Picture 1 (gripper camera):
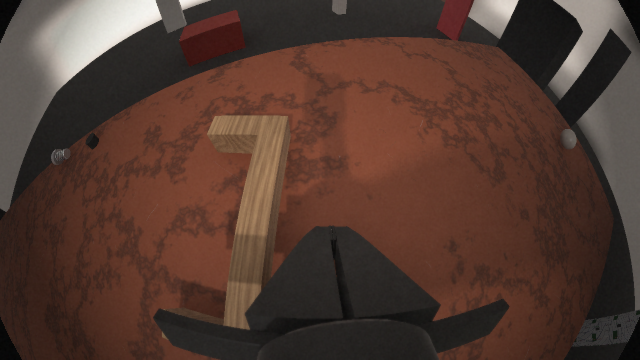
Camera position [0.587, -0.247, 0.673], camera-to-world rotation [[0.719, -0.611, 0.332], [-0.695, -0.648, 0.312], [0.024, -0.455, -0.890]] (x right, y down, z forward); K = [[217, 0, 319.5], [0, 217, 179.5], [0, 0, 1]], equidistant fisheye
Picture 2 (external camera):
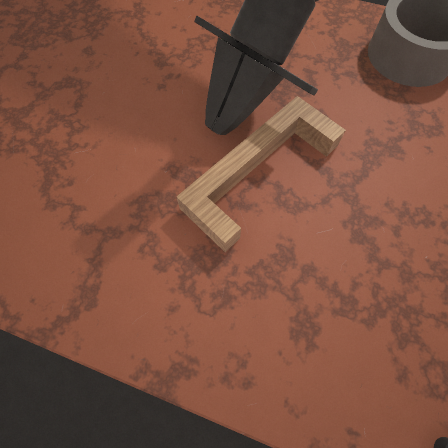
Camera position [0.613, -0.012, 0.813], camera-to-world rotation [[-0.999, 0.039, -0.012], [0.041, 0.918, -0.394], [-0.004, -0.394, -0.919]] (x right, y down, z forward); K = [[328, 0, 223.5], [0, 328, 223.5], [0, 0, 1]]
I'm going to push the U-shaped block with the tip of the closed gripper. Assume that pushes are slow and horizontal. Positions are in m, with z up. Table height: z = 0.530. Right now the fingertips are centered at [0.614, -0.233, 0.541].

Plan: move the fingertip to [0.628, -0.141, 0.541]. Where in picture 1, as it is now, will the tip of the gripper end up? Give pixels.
[260, 137]

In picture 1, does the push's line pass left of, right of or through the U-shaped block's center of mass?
Right of it

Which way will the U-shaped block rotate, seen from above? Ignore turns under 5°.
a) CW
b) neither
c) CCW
c

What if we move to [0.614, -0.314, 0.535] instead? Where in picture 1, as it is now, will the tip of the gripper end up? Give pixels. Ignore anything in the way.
[417, 317]
